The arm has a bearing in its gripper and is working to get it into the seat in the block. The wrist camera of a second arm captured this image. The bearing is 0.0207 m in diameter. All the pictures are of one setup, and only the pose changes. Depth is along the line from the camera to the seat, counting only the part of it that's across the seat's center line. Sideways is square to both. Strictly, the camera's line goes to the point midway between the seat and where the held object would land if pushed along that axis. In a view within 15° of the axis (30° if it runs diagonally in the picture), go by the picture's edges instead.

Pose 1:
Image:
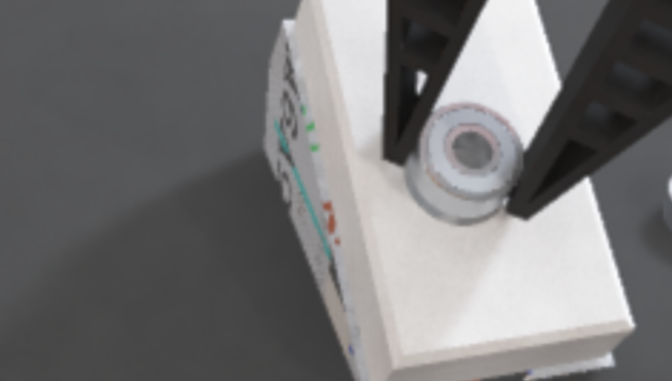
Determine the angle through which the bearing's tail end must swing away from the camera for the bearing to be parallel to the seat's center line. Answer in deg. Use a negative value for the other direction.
0
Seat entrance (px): [457, 174]
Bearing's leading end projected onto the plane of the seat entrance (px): [457, 174]
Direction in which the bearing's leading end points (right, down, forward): [-0.27, 0.50, 0.82]

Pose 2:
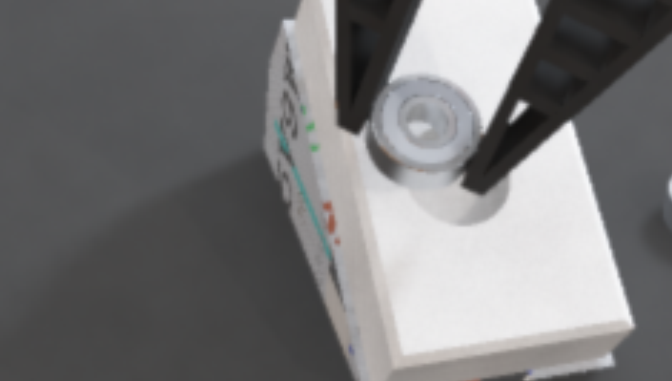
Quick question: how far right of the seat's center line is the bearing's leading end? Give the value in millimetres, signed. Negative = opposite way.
-9.4
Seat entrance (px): [457, 174]
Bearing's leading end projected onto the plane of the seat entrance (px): [408, 161]
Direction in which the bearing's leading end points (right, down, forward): [-0.22, 0.53, 0.82]
